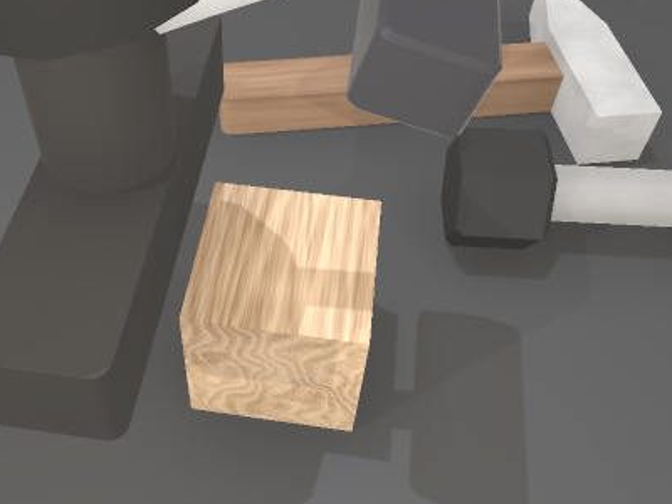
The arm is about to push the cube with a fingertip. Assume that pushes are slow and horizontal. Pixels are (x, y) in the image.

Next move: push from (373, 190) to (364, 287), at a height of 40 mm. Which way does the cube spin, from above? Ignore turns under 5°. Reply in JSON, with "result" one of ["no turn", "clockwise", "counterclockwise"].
{"result": "clockwise"}
